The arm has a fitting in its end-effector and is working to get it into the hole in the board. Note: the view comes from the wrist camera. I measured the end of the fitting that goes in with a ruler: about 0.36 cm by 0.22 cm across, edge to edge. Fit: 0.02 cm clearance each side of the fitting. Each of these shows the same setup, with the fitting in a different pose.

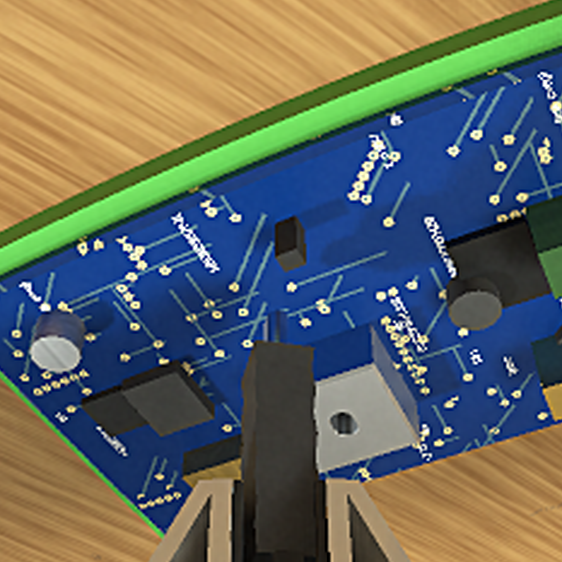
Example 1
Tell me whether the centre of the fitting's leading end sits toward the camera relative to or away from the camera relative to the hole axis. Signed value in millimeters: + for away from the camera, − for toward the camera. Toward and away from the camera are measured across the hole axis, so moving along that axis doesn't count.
-17.2
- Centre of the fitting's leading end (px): (276, 320)
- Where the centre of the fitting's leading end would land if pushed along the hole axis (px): (276, 318)
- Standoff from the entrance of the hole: 0.4 mm

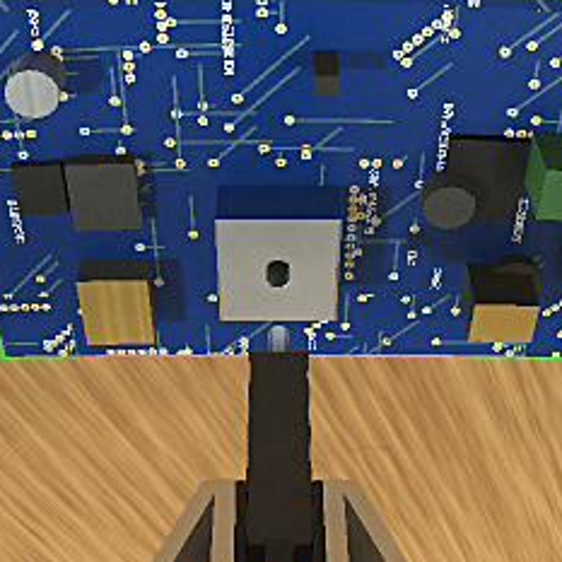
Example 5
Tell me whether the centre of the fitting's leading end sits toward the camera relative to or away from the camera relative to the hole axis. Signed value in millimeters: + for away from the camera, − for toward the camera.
0.0
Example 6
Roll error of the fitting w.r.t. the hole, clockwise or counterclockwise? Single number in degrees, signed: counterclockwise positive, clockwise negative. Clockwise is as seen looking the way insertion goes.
0
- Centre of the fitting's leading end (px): (278, 337)
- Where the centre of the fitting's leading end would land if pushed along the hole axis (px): (278, 274)
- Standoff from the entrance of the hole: 10.4 mm

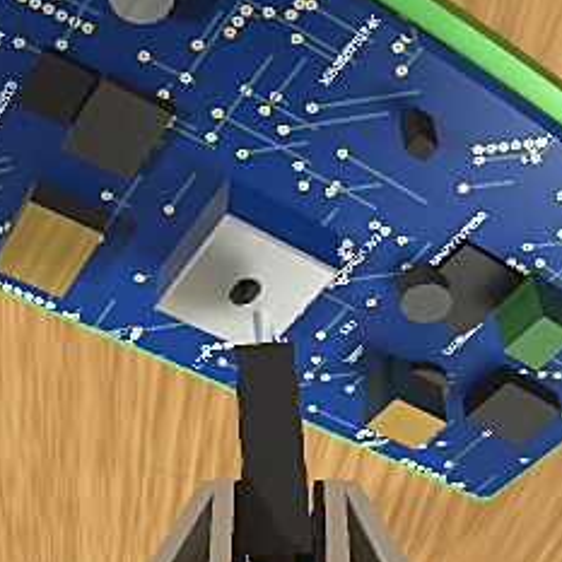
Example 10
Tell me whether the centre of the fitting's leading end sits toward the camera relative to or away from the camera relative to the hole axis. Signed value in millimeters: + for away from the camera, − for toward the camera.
1.2
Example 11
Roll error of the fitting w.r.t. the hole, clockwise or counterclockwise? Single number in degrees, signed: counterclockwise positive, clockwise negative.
36
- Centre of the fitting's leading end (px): (262, 320)
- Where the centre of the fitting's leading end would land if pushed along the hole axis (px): (262, 301)
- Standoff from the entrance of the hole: 2.9 mm

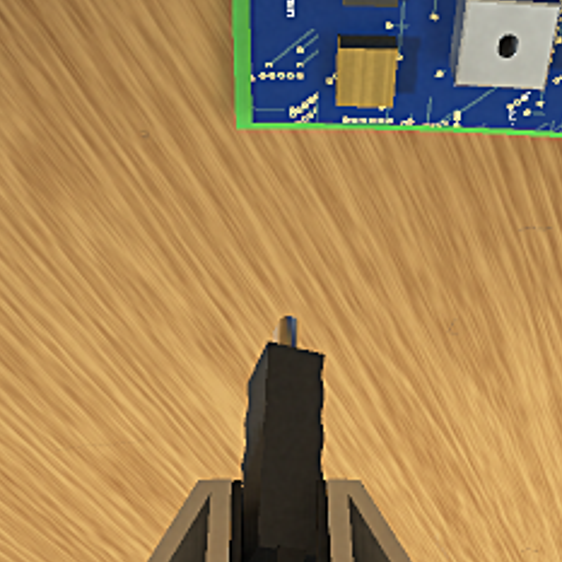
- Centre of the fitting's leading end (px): (286, 326)
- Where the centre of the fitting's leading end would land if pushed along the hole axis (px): (283, 55)
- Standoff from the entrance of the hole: 53.7 mm

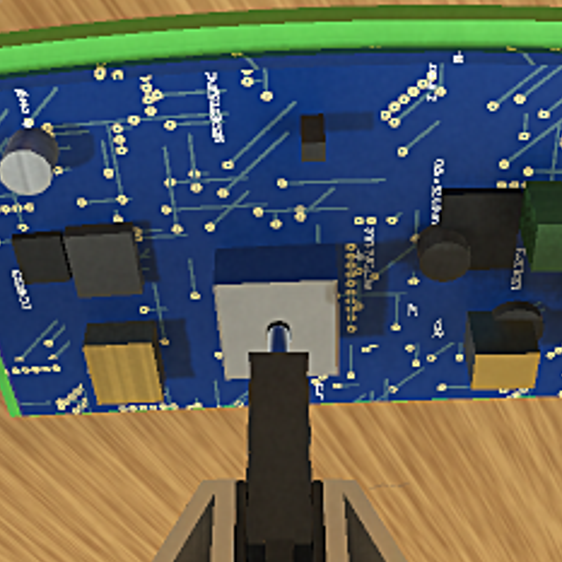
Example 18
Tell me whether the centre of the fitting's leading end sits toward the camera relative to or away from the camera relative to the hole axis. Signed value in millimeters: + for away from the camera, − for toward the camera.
-6.0
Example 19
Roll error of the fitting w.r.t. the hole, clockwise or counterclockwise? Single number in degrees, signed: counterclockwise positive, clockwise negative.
-3
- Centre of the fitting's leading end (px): (278, 337)
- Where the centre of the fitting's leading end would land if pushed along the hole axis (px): (278, 295)
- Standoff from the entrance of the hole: 6.7 mm
